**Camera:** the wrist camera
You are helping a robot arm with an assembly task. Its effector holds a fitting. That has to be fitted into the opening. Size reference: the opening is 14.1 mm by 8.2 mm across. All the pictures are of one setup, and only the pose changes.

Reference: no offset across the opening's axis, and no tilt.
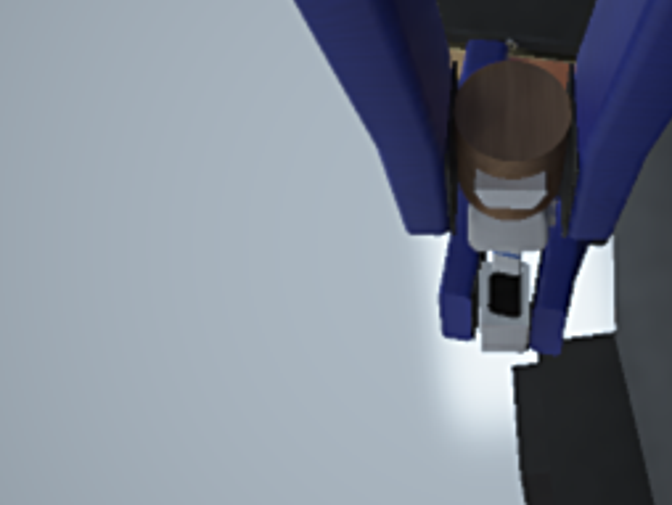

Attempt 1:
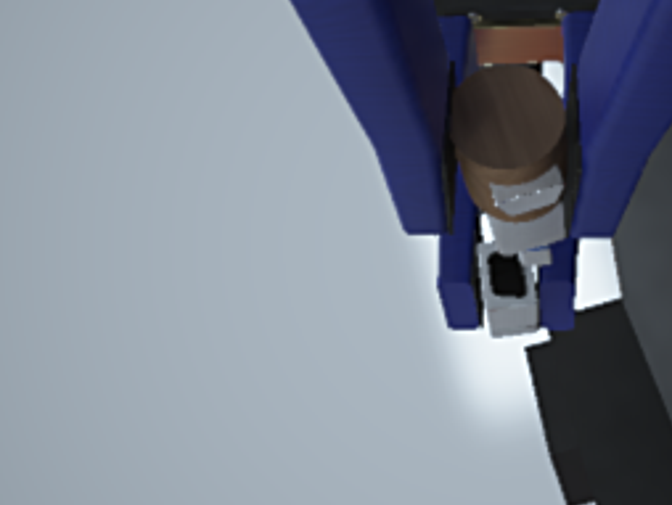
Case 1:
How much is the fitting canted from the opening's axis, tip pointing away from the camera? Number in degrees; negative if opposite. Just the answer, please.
1
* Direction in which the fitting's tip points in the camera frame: [0.11, 0.42, 0.90]

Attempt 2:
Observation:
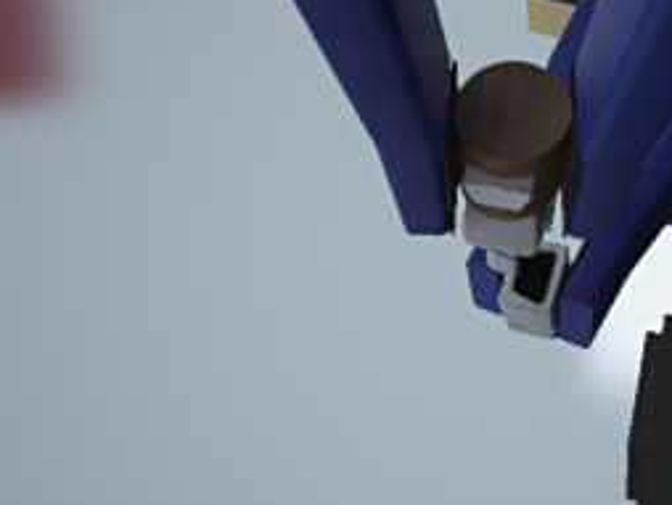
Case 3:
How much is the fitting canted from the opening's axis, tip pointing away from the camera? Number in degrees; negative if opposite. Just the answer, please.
-2
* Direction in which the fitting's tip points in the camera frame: [-0.02, 0.47, 0.88]

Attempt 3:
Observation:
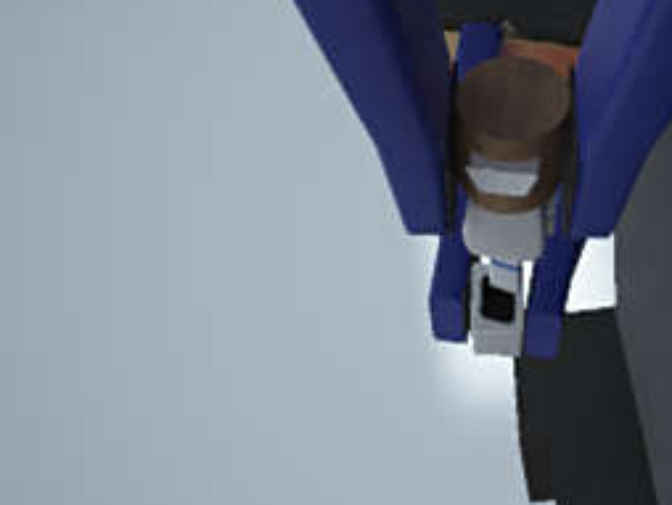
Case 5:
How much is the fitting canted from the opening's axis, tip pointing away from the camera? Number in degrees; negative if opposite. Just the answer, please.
-11
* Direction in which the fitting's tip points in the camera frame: [-0.02, 0.60, 0.80]

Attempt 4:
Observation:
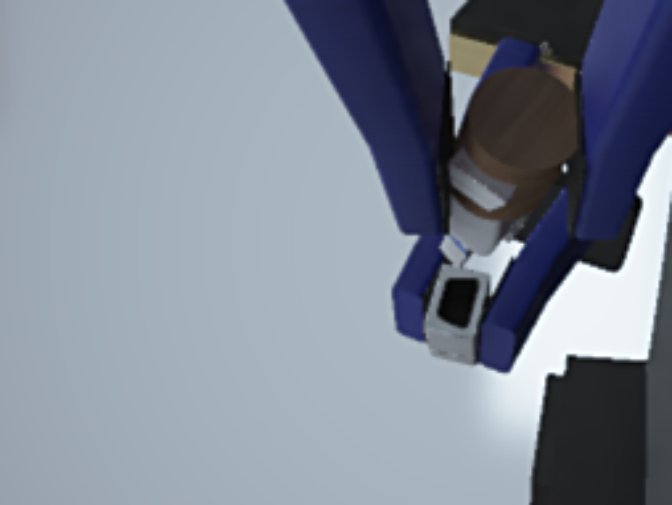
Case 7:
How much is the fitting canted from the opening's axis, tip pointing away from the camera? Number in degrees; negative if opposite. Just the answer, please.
5
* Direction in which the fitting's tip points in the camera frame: [-0.27, 0.41, 0.87]

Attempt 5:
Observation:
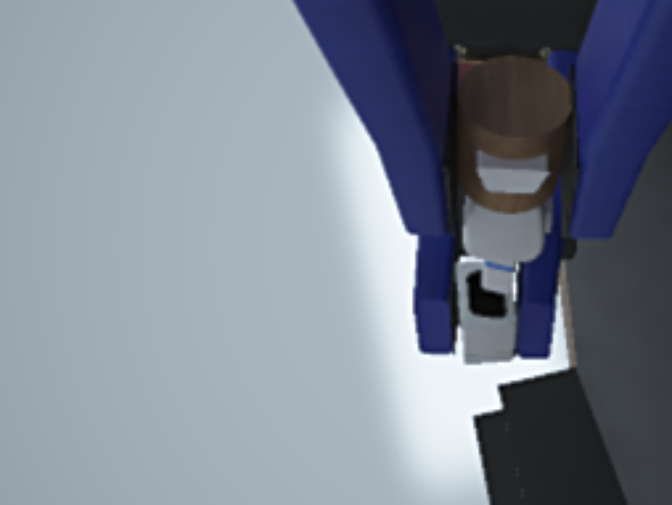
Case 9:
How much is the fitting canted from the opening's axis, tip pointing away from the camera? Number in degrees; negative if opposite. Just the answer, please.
-5
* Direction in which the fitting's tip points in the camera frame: [-0.07, 0.62, 0.78]

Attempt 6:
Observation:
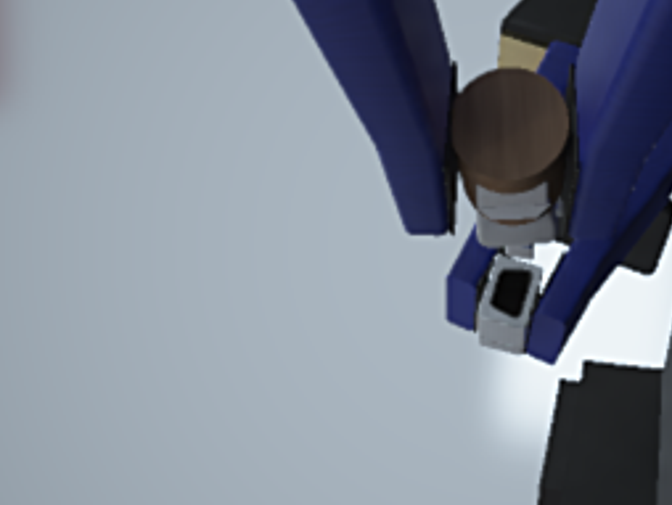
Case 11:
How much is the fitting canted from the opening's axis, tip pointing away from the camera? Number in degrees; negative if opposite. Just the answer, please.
8
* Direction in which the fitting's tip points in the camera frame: [0.05, 0.36, 0.93]

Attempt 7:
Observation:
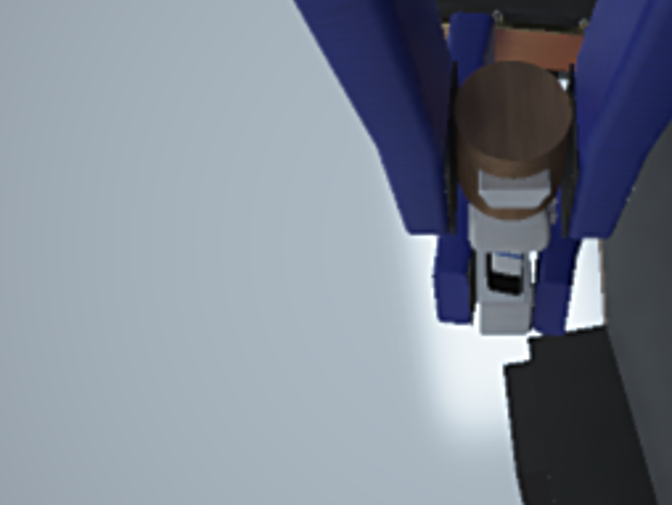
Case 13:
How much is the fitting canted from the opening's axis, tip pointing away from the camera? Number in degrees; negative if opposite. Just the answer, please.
0
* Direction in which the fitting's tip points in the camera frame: [-0.03, 0.48, 0.88]
